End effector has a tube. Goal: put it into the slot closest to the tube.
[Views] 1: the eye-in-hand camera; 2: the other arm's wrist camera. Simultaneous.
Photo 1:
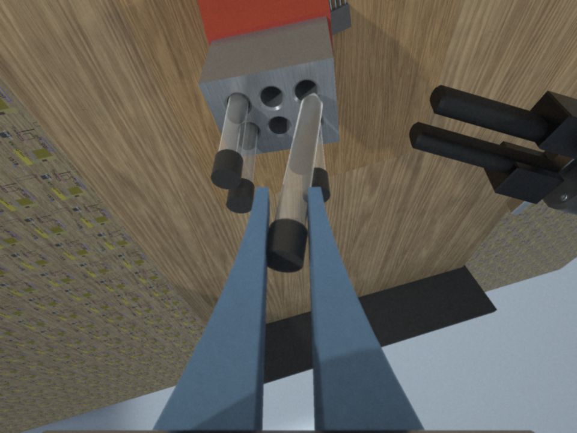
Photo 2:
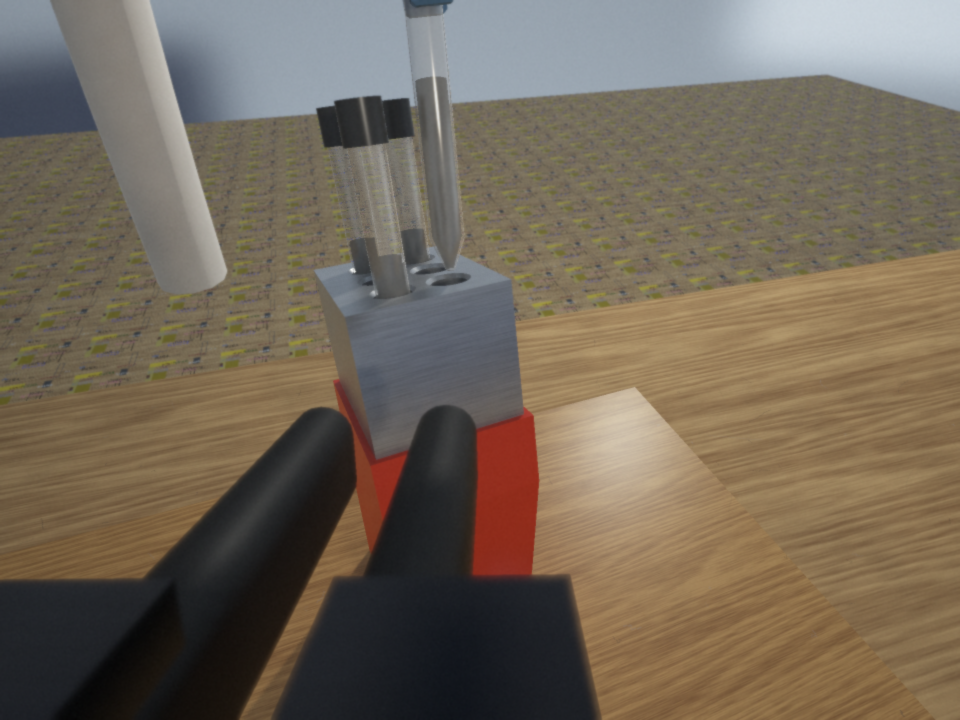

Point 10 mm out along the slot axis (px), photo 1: (307, 103)
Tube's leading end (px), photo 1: (313, 95)
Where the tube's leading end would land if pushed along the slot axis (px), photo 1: (313, 91)

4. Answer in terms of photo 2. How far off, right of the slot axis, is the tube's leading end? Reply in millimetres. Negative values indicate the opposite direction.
1

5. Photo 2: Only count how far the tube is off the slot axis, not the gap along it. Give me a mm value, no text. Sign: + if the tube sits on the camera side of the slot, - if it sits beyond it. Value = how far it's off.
4

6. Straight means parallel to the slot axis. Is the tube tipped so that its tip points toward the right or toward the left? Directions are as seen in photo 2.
Its tip points toward the left.
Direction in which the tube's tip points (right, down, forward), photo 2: [0.09, 0.96, 0.25]
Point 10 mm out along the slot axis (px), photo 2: (444, 250)
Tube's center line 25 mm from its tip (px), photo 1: (308, 121)
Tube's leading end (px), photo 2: (450, 270)
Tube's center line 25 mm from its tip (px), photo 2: (442, 192)
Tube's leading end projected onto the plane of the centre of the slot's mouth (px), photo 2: (452, 281)

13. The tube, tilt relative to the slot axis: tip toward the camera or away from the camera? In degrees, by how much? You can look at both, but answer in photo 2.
8.8° toward
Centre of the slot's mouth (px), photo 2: (448, 279)
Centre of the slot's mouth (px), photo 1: (306, 92)

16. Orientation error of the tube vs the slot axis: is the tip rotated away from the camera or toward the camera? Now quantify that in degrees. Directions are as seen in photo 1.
4.0° away

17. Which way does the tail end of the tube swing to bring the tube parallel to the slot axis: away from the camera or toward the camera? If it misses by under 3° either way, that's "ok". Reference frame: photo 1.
Away
